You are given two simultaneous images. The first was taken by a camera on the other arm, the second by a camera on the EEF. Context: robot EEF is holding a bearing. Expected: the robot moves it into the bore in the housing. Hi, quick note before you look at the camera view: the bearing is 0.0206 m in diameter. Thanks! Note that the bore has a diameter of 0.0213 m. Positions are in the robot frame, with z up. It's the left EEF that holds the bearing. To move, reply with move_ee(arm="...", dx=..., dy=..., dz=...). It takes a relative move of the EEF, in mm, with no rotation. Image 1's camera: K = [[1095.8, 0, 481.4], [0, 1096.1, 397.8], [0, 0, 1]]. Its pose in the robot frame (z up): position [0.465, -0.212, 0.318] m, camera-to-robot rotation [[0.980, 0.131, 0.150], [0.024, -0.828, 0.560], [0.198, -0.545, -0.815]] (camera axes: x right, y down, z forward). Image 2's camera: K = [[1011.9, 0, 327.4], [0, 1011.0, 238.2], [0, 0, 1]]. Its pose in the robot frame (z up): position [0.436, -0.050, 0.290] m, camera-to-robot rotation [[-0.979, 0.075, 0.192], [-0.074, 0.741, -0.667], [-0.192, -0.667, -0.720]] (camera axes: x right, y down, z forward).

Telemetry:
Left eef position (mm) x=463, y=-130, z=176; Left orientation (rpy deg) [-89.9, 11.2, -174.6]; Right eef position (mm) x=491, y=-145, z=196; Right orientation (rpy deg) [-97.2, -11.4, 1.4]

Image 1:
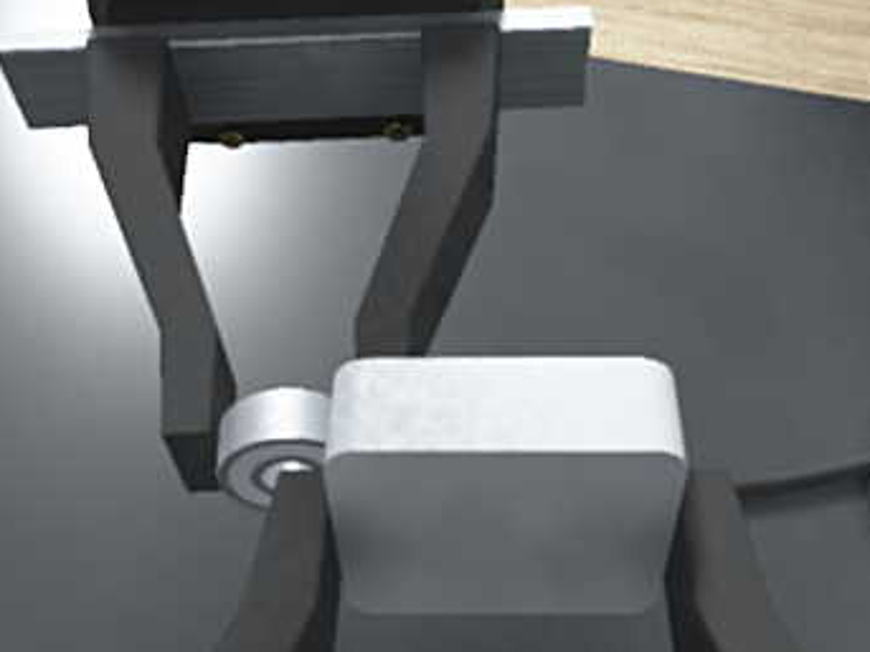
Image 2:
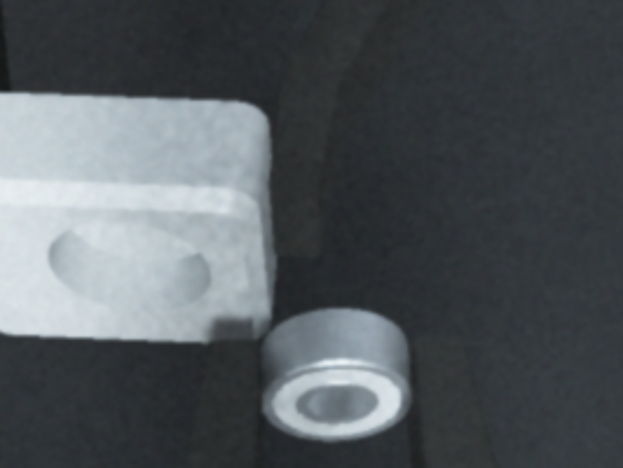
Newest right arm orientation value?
[-97.2, -11.4, 1.4]
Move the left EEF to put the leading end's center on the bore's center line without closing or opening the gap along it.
move_ee(arm="left", dx=23, dy=2, dz=20)
